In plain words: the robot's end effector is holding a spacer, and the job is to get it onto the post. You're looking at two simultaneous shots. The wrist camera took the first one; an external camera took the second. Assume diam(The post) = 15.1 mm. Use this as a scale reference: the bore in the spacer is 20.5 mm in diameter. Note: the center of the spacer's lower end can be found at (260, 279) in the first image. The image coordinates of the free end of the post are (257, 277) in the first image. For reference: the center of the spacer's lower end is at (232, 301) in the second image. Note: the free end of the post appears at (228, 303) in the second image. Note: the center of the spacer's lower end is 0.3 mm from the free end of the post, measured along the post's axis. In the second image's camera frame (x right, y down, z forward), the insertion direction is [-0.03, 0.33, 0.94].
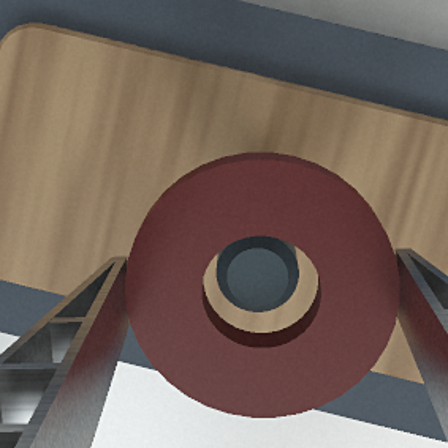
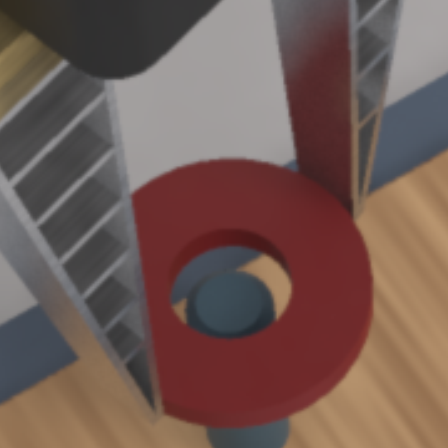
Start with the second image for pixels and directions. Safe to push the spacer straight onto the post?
Yes. It's lined up and straight, so guide it straight on.
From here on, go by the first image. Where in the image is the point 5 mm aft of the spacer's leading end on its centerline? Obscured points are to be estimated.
(261, 290)
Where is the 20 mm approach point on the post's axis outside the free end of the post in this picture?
(259, 325)
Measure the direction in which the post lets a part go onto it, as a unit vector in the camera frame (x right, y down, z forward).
[0.06, -0.18, 0.98]
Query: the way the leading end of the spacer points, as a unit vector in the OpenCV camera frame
[0.06, -0.18, 0.98]
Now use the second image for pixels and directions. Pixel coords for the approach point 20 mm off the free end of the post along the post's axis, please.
(219, 243)
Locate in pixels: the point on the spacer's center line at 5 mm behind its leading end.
(230, 286)
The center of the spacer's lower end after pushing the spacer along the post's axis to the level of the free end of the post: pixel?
(232, 302)
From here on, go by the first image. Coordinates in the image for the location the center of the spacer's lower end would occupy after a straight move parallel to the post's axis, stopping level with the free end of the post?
(260, 278)
